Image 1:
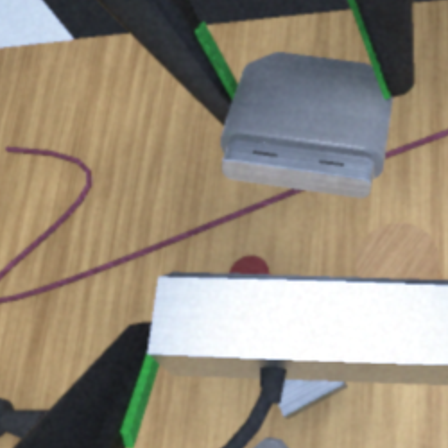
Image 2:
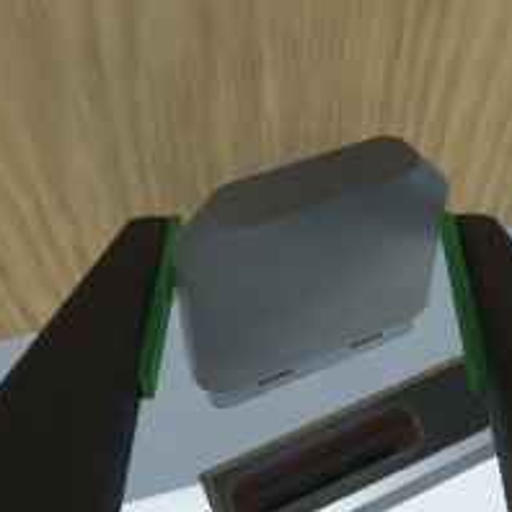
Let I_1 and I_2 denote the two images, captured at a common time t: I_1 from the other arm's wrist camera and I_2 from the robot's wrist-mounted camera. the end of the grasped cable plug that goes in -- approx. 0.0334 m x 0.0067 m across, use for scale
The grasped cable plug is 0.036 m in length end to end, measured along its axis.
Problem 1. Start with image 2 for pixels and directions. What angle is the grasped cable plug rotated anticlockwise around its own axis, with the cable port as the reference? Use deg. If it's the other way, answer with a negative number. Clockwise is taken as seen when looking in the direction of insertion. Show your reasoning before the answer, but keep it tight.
Across its leading end, its midline runs from (206, 396) to (407, 314)
Matched to the cable port, that would run from (204, 393) to (408, 317)
So it's rolled about 2° anticlockwise
Answer: 2
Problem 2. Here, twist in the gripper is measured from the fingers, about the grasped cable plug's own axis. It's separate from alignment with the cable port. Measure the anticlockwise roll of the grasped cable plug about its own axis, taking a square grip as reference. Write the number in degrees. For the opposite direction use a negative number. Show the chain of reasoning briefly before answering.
Across its leading end, its midline runs from (206, 396) to (407, 314)
Square in the fingers, that would run from (198, 353) to (422, 354)
So it's rolled about 26° anticlockwise
Answer: 26
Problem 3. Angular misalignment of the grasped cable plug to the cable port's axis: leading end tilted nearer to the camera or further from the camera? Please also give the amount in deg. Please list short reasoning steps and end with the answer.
Leading end at (311, 353)
30 mm back along its center line: (315, 214)
If it were straight, that would be at (308, 256)
The difference has a component of 44.5 px further from the camera
At about 6.98 px/mm, that's 44.5 / 6.98 = 6.4 mm
Its back end leans asin(6.4 / 30) = 12° that way, so its leading end points nearer to the camera
Answer: nearer, 12°
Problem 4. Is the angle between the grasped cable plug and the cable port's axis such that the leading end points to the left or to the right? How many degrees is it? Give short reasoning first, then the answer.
Leading end at (311, 353)
30 mm back along its center line: (315, 214)
If it were straight, that would be at (308, 256)
The difference has a component of 6.8 px to the right
At about 8.09 px/mm, that's 6.8 / 8.09 = 0.8 mm
Its back end leans asin(0.8 / 30) = 2° that way, so its leading end points to the left
Answer: left, 2°
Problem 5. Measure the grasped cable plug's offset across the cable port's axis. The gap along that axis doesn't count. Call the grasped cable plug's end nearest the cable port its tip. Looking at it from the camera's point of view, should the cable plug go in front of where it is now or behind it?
front
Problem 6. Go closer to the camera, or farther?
Closer.
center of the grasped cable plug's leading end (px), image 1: (295, 179)
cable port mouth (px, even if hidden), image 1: (278, 287)
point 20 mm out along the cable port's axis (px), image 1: (285, 195)
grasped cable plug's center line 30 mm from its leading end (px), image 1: (317, 87)
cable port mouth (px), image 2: (326, 463)
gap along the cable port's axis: 28.7 mm
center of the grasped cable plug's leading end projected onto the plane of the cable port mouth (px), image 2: (312, 418)
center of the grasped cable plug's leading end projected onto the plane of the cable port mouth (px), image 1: (288, 302)
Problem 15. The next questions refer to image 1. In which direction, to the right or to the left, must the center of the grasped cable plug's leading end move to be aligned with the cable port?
left
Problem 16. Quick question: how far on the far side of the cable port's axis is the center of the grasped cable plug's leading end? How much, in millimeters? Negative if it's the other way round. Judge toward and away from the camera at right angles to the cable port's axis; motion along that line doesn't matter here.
8.0
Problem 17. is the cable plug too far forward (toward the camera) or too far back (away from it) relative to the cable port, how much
too far back, 8.0 mm
